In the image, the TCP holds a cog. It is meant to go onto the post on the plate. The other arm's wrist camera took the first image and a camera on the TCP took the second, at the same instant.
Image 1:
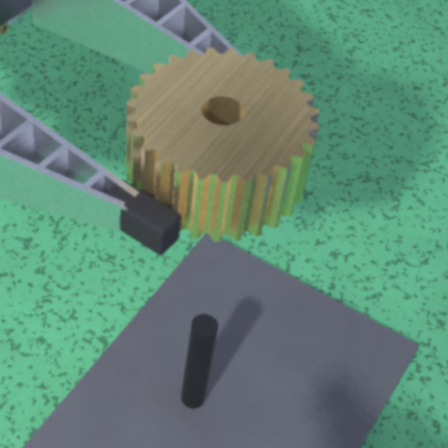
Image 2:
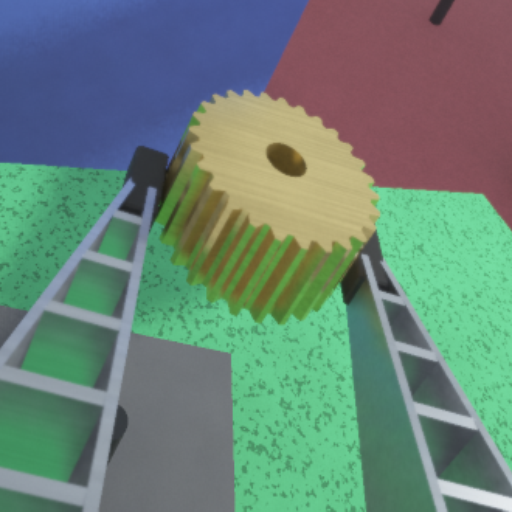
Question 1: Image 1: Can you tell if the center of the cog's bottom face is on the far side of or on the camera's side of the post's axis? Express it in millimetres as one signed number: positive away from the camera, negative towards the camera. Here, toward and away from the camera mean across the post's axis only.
-8.0
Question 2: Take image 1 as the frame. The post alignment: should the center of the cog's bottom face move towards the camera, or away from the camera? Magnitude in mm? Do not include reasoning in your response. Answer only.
8.0 mm away
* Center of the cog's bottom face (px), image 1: (215, 171)
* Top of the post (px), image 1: (204, 325)
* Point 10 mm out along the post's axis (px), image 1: (207, 308)
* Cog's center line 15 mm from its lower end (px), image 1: (219, 132)
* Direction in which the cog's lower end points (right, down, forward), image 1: [-0.01, 0.65, 0.76]
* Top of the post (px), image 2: (112, 421)
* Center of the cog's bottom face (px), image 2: (247, 226)
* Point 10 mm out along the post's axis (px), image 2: (122, 400)
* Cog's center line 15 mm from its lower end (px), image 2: (272, 183)
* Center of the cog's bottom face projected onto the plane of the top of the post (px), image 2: (141, 427)
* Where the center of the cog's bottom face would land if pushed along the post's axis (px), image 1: (190, 341)
